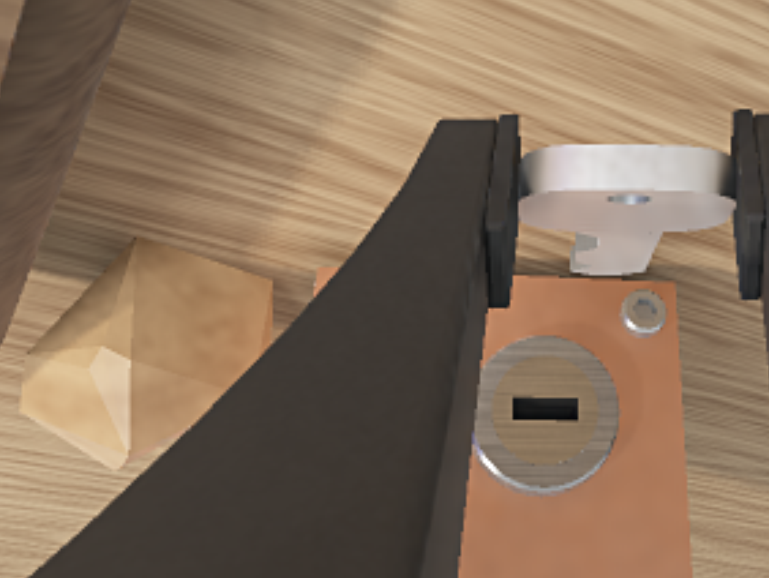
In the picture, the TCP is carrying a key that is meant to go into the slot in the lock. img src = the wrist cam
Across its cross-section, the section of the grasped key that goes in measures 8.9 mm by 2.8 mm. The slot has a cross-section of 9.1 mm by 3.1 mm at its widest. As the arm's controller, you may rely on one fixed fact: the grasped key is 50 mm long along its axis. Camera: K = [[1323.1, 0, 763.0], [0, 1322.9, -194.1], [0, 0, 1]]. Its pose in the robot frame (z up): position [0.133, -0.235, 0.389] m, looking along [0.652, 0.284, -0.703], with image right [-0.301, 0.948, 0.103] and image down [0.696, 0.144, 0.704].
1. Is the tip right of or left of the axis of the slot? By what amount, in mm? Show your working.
Tip at (604, 262), slot at (545, 409)
Gap along the axis ≈ 41.7 mm
Pushed straight in, it lands at (537, 404)
Its miss has a component of 9.0 px left
Scale that way ≈ 7.23 px/mm
Offset = 9.0 / 7.23 = 1.2 mm
=> left, 1.2 mm

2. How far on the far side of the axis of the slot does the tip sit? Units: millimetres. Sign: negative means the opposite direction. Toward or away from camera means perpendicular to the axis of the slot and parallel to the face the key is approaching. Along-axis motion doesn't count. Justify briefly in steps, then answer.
Tip at (604, 262), slot at (545, 409)
Gap along the axis ≈ 41.7 mm
Pushed straight in, it lands at (537, 404)
Its miss has a component of 0.2 px away from the camera
Scale that way ≈ 7.35 px/mm
Offset = 0.2 / 7.35 = 0.0 mm
=> 0.0

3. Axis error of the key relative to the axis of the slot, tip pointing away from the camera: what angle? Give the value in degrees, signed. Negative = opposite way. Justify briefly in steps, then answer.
If it were straight, the key would be seen about 29° from end-on
It's seen about 9° from end-on
Its rear end leans 29 - 9 = 20° towards the camera, so its tip points away from the camera
=> 20

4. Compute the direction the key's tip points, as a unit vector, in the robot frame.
[0.94, 0.17, -0.30]

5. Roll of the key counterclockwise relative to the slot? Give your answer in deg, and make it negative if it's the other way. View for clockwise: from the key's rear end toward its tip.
-1

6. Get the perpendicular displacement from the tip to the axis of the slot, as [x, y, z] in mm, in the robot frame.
[0.0, 1.1, 0.6]

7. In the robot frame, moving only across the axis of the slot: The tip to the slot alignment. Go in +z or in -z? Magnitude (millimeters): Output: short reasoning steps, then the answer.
Move right ≈ 1.2 mm, along [0.00, 0.90, 0.43]
Move away from the camera ≈ 0.0 mm, along [0.00, 0.43, -0.90]
z: 1.2 × 0.43 + 0.0 × -0.9 = 0.5 mm
=> +z, 0.5 mm

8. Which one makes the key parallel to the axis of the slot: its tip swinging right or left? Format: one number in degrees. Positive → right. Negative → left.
-1

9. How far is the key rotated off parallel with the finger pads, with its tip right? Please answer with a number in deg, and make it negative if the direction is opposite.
-4

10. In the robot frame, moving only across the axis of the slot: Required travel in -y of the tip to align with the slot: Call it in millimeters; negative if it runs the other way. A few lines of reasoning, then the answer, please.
Move right ≈ 1.2 mm, along [0.00, 0.90, 0.43]
Move away from the camera ≈ 0.0 mm, along [0.00, 0.43, -0.90]
y: 1.2 × 0.9 + 0.0 × 0.43 = 1.1 mm
=> -1.1

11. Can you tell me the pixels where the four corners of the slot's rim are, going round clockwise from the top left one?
(512, 397), (578, 398), (578, 420), (512, 420)

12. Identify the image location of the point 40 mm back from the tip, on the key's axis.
(626, 191)

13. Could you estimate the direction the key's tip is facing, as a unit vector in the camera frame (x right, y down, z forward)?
[-0.15, 0.47, 0.87]

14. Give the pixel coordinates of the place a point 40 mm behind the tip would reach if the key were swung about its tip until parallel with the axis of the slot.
(695, 71)

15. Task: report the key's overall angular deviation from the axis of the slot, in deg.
20°
